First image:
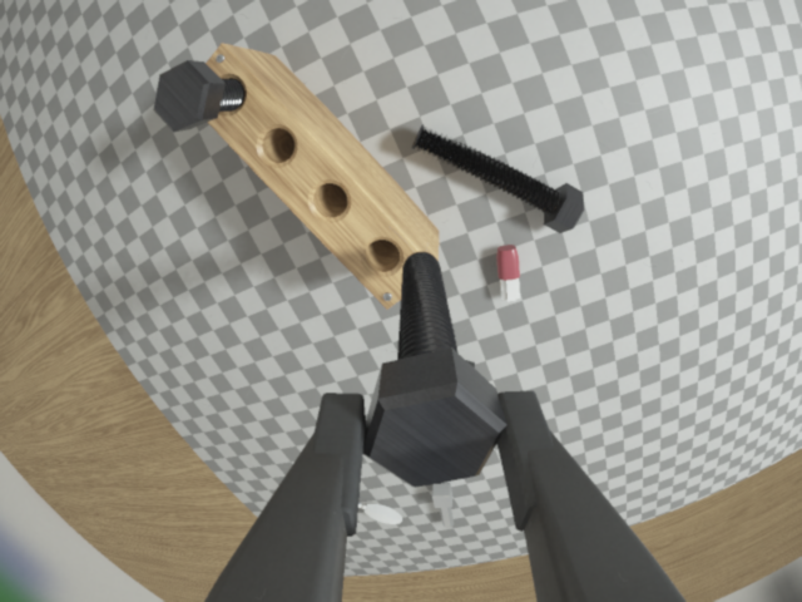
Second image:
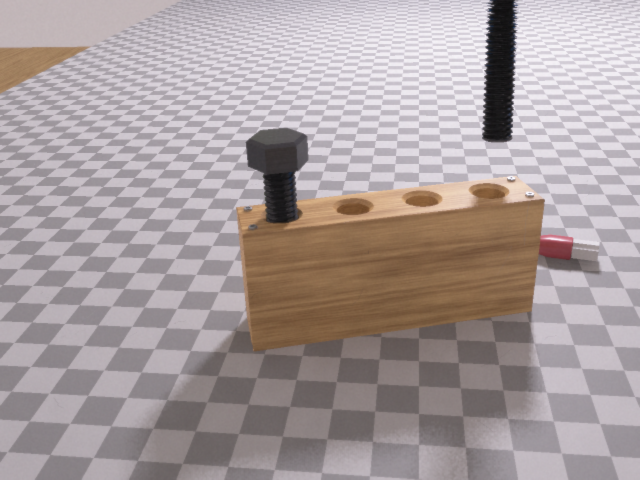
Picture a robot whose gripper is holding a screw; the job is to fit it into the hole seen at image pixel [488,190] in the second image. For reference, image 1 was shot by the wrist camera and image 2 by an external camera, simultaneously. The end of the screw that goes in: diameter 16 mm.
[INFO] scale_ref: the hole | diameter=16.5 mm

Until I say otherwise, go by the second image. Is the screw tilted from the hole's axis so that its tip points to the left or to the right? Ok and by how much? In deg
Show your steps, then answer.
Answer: Tip at (497, 139)
50 mm back along its center line: (501, 39)
If it were straight, that would be at (505, 41)
The difference has a component of 4.0 px to the left
At about 2.1 px/mm, that's 4.0 / 2.1 = 1.9 mm
Its back end leans asin(1.9 / 50) = 2° that way, so its tip points to the right
=> right, 2°

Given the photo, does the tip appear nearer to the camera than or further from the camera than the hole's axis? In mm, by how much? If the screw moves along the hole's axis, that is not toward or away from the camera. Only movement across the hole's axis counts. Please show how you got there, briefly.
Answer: The second image: tip at (497, 139), hole at (488, 190)
The first image: tip at (421, 268), hole at (382, 257)
Let g be the gap along the axis, d the offset away from the second image's camera, and s the offset to the right in the second image
s ≈ 2.0 mm
In the second image it looks 26.9 mm out along the axis: 0.92 g + 0.39 d = 26.9
In the first image it looks 16.7 mm across the axis (right is positive): 0.79 d + 0.61 s = 16.7
Solving: g = 20.9 mm, d = 19.6 mm
=> further, 19.6 mm

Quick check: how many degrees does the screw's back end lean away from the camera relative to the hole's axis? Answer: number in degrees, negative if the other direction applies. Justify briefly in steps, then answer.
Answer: If it were straight, the screw would be seen about 71° from end-on
It's seen about 76° from end-on
Its back end leans 76 - 71 = 5° further from the camera, so its tip points nearer to the camera
=> 5

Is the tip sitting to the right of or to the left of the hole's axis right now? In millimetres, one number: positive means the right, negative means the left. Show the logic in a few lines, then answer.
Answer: Tip at (497, 139), hole at (488, 190)
Gap along the axis ≈ 20.9 mm
Pushed straight in, it lands at (494, 176)
Its miss has a component of 4.0 px to the right
Scale that way ≈ 1.97 px/mm
Offset = 4.0 / 1.97 = 2.0 mm
=> 2.0
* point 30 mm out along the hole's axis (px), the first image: (371, 284)
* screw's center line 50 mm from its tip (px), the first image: (425, 323)
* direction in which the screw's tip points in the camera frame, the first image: [0.02, -0.40, 0.92]
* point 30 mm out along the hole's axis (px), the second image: (493, 134)
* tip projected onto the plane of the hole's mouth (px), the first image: (423, 251)

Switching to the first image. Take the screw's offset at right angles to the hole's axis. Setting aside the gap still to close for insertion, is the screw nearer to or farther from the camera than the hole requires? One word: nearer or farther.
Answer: nearer
